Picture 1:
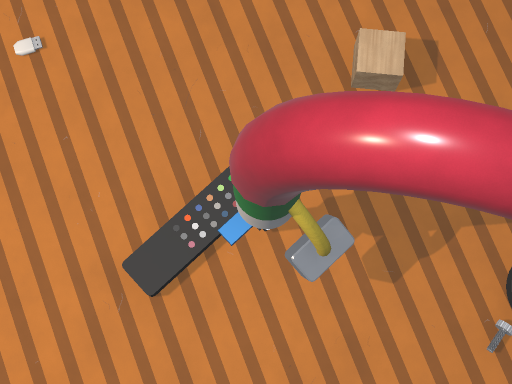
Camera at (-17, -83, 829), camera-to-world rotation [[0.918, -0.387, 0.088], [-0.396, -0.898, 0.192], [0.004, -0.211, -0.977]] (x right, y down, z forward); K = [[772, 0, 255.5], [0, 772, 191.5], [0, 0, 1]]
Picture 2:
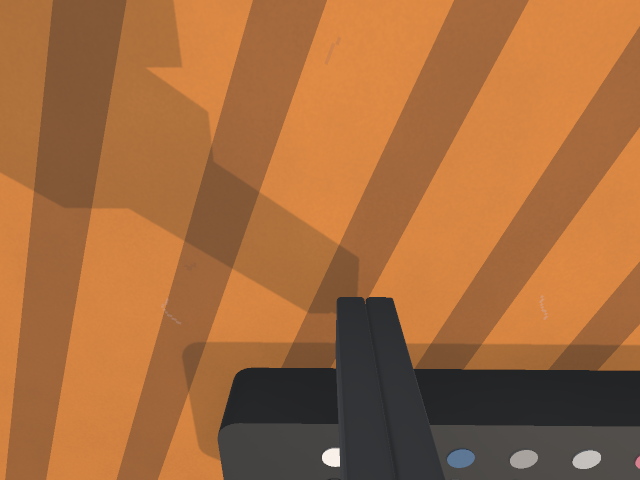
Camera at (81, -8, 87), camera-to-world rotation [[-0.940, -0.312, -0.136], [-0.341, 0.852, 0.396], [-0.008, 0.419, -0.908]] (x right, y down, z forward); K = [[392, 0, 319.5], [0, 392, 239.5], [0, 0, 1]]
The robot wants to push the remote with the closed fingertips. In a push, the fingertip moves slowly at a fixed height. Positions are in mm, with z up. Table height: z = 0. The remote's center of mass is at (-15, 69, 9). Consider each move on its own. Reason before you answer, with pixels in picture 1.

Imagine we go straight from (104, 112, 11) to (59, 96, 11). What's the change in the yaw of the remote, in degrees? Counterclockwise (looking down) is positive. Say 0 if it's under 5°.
Center of mass: (198, 225)
Path: (283, 147) to (251, 176)
The line of the push goes through the center of mass.
That leaves almost no lever to turn it.
Answer: 0

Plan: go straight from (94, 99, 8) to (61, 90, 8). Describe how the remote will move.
Center of mass: (198, 225)
Path: (280, 162) to (255, 181)
Looking along the push, its line passes 1 mm right of the center of mass.
That leaves almost no lever to turn it.
Answer: It slides along with almost no turn.

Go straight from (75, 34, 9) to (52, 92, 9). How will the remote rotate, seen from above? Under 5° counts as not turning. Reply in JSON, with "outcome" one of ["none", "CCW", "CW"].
Center of mass: (198, 225)
Path: (288, 222) to (247, 181)
Looking along the push, its line passes 71 mm right of the center of mass.
Pushing on the right turns it counterclockwise.
Answer: {"outcome": "CCW"}

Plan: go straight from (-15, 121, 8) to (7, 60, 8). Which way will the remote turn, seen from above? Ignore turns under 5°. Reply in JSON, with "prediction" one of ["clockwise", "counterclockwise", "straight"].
Center of mass: (198, 225)
Path: (179, 182) to (220, 225)
Looking along the push, its line passes 17 mm left of the center of mass.
Pushing on the left turns it clockwise.
Answer: {"prediction": "clockwise"}
